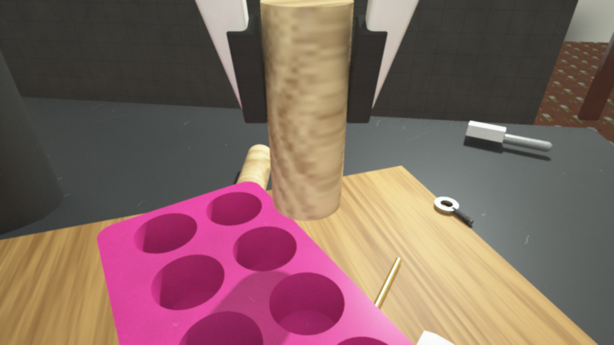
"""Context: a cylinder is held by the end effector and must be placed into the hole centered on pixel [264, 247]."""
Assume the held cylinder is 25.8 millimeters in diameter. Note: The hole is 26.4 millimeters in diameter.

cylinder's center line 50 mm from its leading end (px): [306, 65]
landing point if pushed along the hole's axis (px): [306, 246]
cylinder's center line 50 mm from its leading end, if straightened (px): [306, 65]
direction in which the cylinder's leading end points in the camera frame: [0.00, 0.85, 0.53]
